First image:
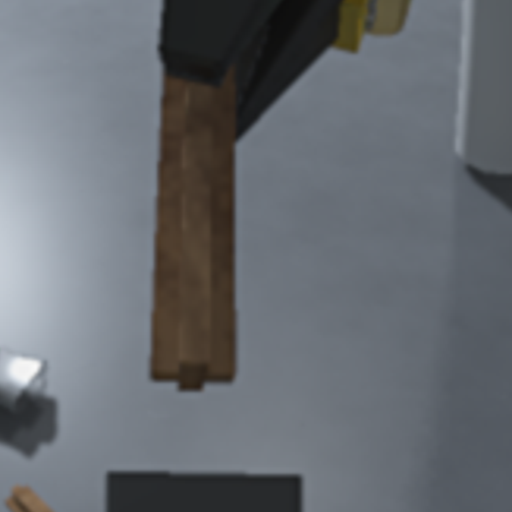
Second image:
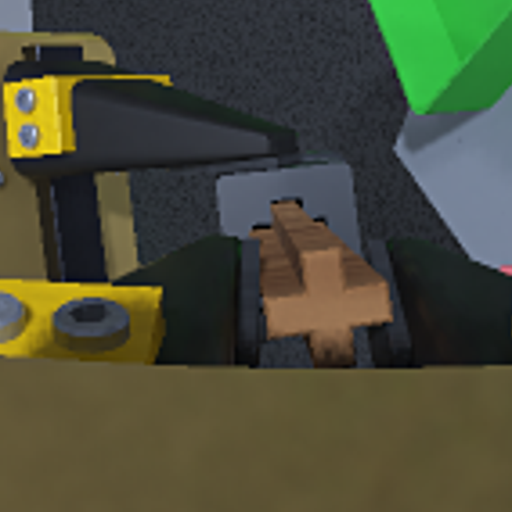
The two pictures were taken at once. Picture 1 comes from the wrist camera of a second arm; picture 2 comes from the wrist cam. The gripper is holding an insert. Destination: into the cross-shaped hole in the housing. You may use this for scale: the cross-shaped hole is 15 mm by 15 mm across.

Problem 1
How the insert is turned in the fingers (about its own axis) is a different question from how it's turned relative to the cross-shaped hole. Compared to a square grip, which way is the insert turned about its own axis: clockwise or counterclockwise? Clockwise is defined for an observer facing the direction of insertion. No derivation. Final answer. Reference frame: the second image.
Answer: counterclockwise
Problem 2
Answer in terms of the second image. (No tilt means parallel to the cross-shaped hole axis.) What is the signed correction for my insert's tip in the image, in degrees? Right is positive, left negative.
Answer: 2°
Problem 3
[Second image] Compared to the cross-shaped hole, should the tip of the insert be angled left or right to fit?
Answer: Right.
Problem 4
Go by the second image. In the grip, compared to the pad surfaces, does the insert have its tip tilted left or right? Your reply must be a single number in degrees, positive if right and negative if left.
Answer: -2
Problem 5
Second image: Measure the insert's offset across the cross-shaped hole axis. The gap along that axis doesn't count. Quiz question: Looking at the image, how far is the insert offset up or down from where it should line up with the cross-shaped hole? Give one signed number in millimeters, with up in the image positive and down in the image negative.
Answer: +1 mm
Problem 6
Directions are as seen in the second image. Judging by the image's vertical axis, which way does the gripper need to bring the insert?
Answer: Down
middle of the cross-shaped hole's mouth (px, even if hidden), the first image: (200, 489)
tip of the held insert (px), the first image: (192, 379)
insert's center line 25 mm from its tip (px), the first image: (194, 236)
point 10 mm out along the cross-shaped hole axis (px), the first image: (201, 425)
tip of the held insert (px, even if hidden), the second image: (286, 237)
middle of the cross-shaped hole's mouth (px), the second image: (290, 235)
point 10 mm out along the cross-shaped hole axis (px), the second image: (292, 241)
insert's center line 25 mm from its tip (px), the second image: (295, 254)
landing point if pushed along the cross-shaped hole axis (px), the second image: (284, 228)
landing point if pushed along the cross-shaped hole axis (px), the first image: (190, 488)
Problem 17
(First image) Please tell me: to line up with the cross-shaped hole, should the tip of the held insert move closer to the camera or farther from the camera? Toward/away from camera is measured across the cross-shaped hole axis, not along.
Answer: farther
